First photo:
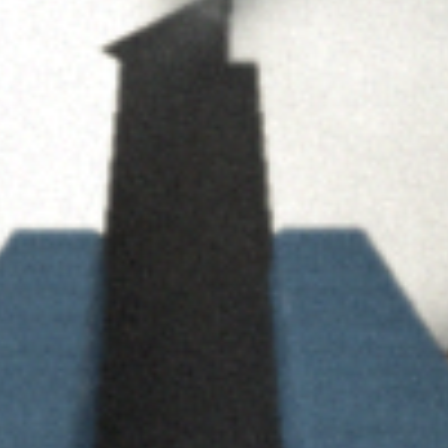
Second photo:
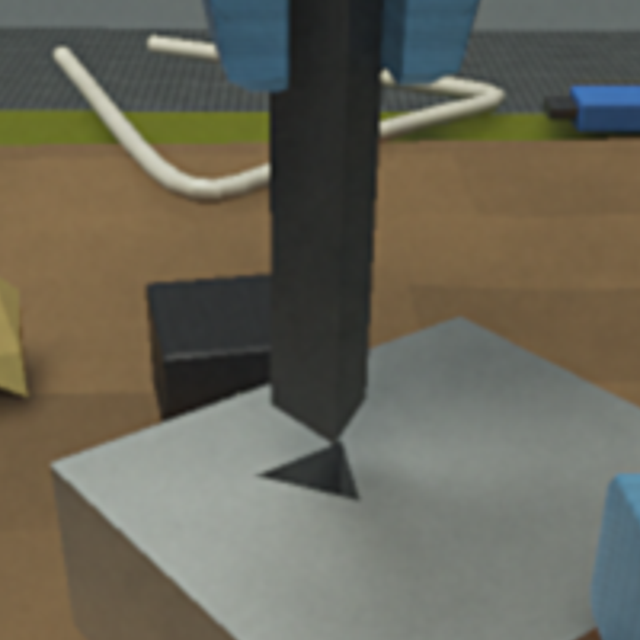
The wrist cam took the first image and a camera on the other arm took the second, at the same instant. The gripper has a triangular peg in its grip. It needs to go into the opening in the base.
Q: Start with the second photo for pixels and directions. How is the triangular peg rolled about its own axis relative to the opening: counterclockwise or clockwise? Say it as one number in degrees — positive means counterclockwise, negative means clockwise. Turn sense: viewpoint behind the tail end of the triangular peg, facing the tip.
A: -28
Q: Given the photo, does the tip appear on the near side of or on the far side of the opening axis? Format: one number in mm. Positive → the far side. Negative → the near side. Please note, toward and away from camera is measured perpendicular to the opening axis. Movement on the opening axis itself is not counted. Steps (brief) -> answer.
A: The second photo: tip at (323, 415), opening at (319, 471)
The first photo: tip at (188, 96), opening at (184, 52)
Let g be the gap along the axis, d the offset away from the second photo's camera, and s the offset to the right in the second photo
s ≈ 0.5 mm
In the second photo it looks 7.4 mm out along the axis: 0.84 g + 0.55 d = 7.4
In the first photo it looks 4.2 mm out along the axis: 0.38 g - 0.91 d + 0.17 s = 4.2
Solving: g = 9.2 mm, d = -0.7 mm
So: -0.7
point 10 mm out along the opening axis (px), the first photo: (184, 93)
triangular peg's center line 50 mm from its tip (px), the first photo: (188, 394)
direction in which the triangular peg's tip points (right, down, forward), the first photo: [0.00, -0.53, 0.85]
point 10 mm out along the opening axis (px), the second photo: (320, 408)
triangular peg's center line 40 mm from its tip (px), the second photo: (332, 102)
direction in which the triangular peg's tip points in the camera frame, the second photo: [0.00, 0.80, 0.60]
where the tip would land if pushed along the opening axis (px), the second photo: (322, 474)
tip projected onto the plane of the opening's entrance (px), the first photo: (188, 58)
